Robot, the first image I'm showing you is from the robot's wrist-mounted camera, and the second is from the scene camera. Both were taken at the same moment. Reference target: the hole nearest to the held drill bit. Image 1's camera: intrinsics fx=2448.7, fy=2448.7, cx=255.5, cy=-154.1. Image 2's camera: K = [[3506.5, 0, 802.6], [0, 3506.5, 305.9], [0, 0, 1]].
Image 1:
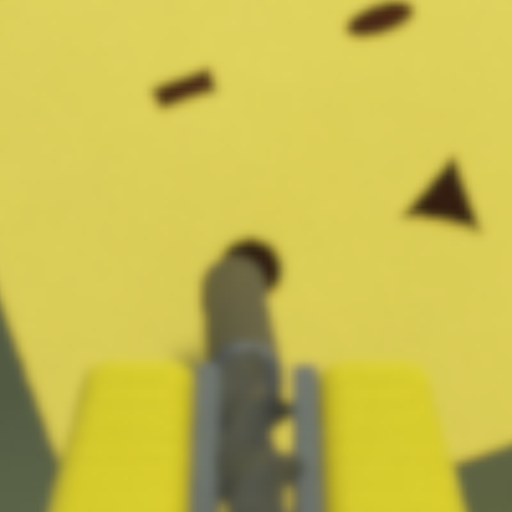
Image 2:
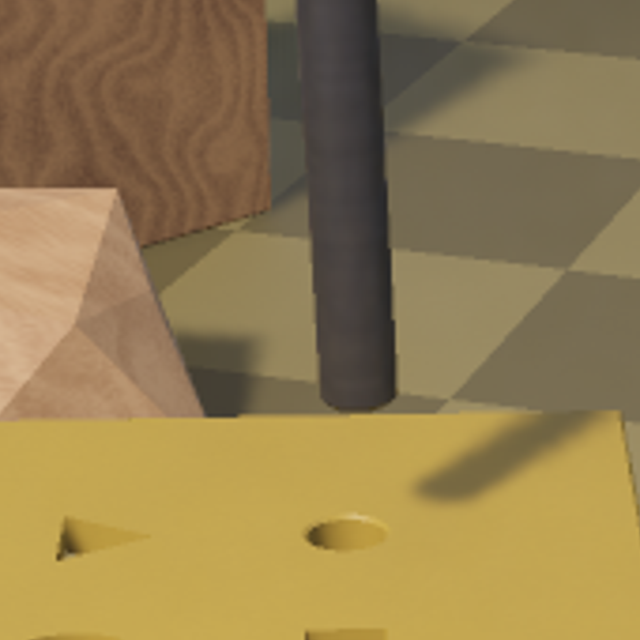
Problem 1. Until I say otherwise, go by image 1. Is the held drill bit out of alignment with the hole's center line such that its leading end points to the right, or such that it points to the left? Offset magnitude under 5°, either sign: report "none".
none

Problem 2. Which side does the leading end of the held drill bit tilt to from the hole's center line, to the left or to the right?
left

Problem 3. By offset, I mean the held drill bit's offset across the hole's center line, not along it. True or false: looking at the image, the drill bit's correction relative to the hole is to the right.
True

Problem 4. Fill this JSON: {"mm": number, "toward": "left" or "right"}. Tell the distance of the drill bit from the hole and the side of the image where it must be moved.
{"mm": 1.6, "toward": "right"}

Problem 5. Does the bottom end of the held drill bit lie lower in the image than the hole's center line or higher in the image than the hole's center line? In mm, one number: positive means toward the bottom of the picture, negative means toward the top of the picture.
-1.0

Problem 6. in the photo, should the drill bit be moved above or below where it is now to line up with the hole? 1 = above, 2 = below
2
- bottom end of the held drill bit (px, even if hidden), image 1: [232, 287]
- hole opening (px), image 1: [249, 272]
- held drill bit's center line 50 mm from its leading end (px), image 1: [254, 436]
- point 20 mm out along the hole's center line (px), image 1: [249, 318]
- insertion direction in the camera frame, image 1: [0.00, -0.03, 1.00]
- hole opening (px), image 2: [346, 532]
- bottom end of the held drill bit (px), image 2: [359, 401]
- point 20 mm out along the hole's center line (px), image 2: [342, 296]
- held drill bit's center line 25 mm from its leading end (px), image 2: [341, 91]
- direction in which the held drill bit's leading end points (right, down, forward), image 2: [0.01, 0.94, 0.35]
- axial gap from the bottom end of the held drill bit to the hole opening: 11.8 mm
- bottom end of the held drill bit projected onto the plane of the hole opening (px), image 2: [361, 539]
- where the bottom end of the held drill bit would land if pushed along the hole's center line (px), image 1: [233, 262]

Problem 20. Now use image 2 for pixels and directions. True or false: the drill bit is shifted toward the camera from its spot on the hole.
True

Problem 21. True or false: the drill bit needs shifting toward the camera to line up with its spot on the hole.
False

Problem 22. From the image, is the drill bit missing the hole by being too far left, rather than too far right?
No

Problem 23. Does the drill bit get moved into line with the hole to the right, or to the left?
left
